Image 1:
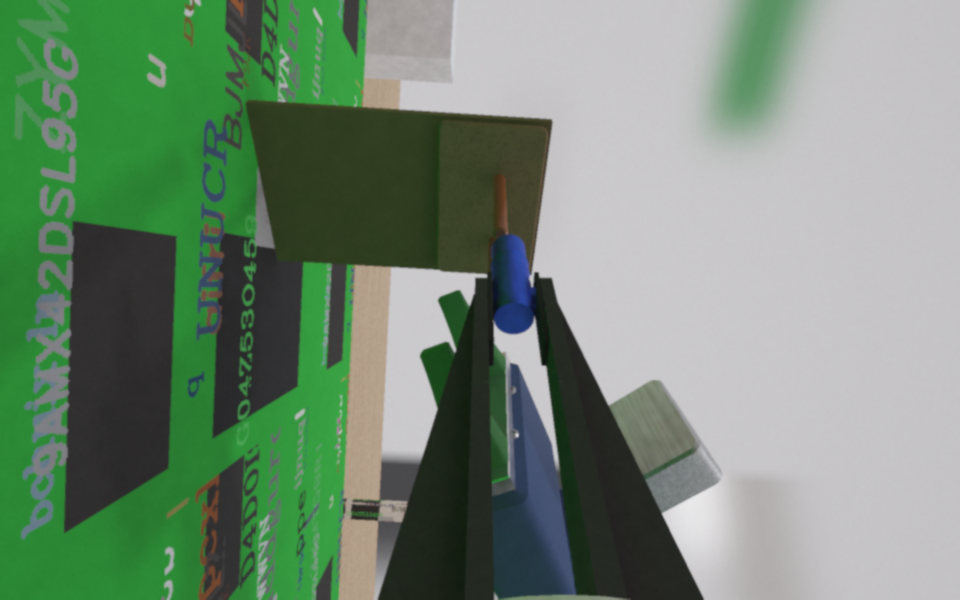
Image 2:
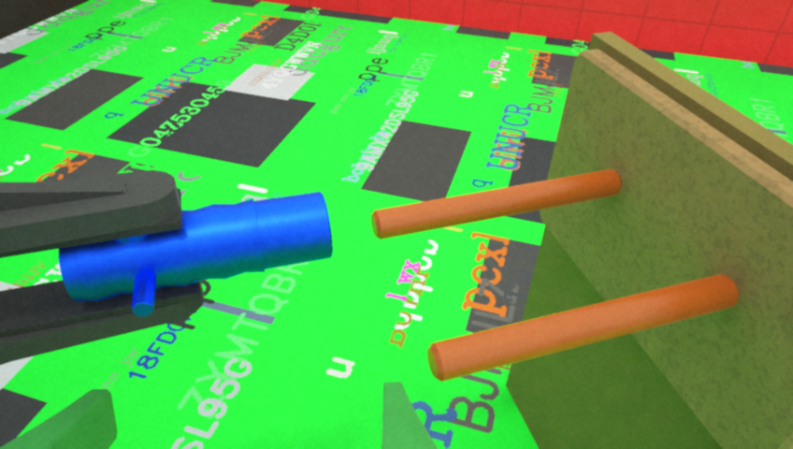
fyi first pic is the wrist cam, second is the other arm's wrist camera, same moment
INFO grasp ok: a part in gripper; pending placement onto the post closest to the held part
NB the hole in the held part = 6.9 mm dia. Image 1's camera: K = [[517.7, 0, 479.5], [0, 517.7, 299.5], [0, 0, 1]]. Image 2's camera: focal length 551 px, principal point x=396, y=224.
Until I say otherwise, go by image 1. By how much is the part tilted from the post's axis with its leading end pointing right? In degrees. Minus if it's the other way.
-1
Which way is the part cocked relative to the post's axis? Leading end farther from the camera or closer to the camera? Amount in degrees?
0°
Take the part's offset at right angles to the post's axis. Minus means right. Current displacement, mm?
-3 mm
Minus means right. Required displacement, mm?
3 mm
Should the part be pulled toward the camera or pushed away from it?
pulled
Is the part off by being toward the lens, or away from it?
Away from the lens, 1 mm.
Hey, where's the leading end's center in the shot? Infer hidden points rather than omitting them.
x=508, y=248
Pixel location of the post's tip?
x=500, y=235
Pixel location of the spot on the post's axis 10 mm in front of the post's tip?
x=500, y=246
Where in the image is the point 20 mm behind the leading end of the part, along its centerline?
x=510, y=275
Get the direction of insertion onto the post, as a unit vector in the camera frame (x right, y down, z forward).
[0.02, -0.59, 0.81]
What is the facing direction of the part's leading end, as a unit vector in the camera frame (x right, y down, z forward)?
[0.00, -0.59, 0.81]
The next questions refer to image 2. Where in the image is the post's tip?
x=373, y=225
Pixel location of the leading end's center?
x=326, y=224
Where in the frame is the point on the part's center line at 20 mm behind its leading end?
x=224, y=240
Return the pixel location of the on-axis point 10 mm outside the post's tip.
x=327, y=234
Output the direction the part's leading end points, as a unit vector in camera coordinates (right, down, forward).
[0.96, -0.16, 0.24]
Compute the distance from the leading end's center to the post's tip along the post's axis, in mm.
10
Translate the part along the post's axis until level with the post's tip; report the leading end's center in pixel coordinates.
x=374, y=216
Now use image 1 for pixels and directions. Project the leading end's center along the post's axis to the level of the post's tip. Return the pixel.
x=507, y=236
